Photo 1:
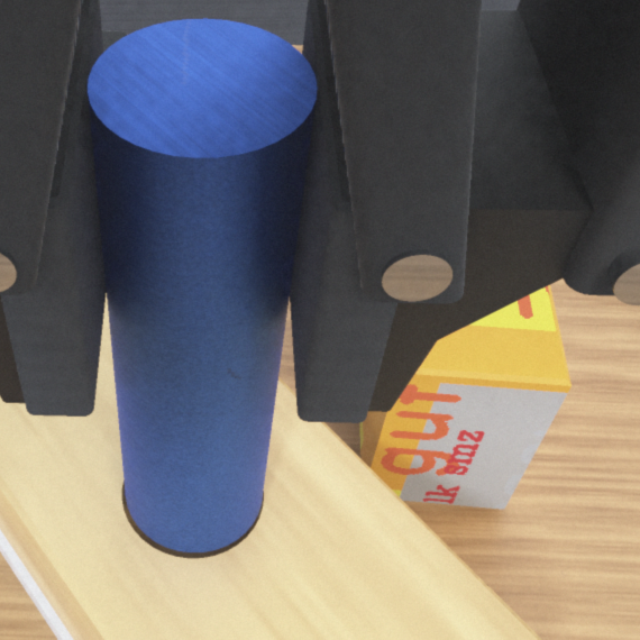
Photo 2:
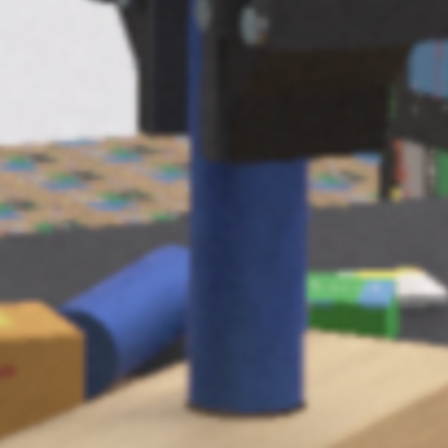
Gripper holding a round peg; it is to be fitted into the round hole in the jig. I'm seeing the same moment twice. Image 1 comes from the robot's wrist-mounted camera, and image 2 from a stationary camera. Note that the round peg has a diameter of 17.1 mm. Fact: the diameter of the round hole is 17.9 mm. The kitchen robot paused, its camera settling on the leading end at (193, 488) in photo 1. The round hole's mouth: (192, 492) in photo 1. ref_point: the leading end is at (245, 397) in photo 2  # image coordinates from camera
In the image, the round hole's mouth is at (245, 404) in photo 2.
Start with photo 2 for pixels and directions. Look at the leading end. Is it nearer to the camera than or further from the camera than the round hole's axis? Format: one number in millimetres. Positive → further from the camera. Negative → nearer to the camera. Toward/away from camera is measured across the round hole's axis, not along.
0.2
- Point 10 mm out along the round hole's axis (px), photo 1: (193, 449)
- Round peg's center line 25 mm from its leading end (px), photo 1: (196, 369)
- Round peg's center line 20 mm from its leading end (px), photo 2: (247, 262)
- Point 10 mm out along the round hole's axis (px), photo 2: (246, 337)
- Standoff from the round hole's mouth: 1.0 mm
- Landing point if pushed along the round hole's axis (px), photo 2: (245, 404)
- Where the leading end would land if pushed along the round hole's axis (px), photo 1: (193, 493)
